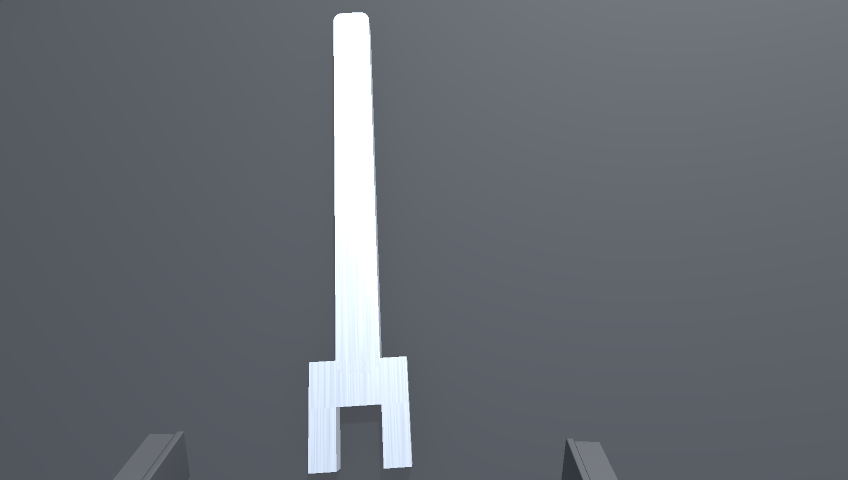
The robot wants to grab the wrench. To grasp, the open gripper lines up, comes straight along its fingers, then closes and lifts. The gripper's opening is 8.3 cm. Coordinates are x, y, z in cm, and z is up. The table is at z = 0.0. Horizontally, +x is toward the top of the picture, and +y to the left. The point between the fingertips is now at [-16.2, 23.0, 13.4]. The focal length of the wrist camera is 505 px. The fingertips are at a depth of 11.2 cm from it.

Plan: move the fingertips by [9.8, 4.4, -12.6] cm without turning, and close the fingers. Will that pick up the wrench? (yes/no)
yes
